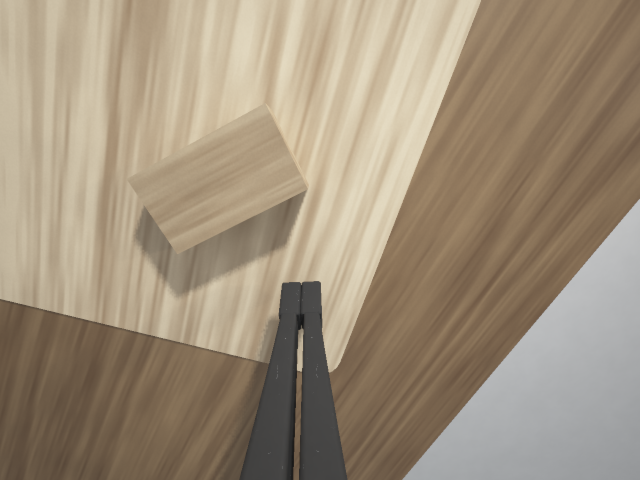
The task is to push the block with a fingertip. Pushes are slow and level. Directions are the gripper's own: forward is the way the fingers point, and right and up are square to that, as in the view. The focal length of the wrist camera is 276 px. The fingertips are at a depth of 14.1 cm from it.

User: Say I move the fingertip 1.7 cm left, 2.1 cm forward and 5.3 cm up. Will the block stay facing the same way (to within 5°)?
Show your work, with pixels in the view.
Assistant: The push goes from [302, 290] to [258, 176].
In the view, it goes mostly up.
The center of mass is at [225, 182]. Projected to the push's height, it's at [221, 183].
The push's line passes right of the center of mass.
Pushing up, right of the center of mass, turns it counterclockwise.
Answer: No

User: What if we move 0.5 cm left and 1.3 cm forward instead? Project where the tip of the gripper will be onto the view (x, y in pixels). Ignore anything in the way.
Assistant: [293, 272]
